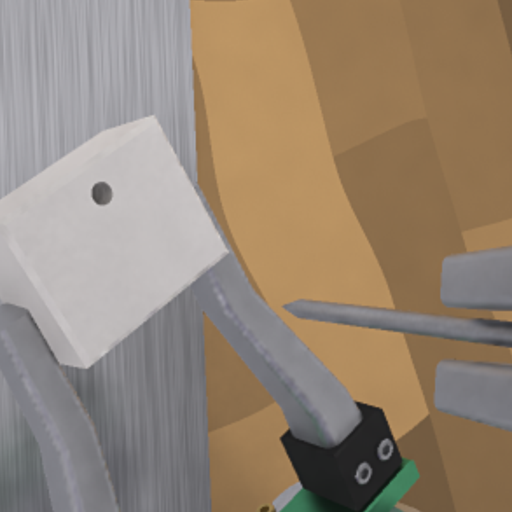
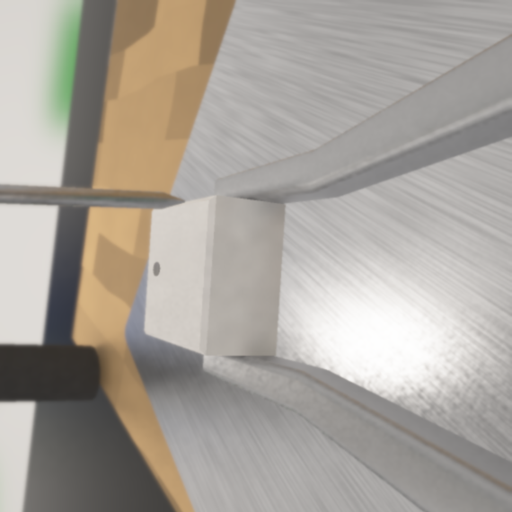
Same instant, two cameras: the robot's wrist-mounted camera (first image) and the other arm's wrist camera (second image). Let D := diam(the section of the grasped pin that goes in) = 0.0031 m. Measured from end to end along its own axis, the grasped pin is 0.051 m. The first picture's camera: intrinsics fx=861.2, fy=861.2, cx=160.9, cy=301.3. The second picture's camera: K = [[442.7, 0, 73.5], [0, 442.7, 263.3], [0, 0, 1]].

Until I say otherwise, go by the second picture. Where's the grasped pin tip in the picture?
(184, 201)

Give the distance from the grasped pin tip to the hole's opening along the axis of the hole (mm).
11.8

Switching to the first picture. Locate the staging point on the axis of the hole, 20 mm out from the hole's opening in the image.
(169, 181)

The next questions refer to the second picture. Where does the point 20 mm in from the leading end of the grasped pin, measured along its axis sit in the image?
(81, 197)

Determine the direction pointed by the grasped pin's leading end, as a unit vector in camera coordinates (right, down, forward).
[0.95, -0.01, 0.32]

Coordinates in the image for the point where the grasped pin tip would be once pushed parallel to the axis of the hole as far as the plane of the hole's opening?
(238, 208)

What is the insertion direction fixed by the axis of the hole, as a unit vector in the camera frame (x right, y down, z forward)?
[0.95, 0.06, 0.31]

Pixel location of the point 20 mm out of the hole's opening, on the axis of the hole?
(83, 264)

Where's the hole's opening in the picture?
(156, 269)

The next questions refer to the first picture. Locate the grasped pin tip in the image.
(283, 306)

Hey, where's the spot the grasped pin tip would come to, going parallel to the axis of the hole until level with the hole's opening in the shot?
(240, 304)

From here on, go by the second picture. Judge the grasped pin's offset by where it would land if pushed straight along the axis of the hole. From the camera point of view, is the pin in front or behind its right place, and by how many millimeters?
In front, 29.3 mm

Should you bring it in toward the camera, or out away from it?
Out away from it

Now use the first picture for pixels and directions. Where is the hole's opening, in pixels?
(102, 193)

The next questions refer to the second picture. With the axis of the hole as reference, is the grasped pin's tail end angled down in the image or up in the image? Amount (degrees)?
4° down

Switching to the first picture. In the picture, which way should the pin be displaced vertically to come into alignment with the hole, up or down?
Up

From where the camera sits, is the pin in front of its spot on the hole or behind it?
behind

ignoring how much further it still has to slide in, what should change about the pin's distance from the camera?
make it closer

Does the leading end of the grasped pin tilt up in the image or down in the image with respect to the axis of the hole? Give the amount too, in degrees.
3° up

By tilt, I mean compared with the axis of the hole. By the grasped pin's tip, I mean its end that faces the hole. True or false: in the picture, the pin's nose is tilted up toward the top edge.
True
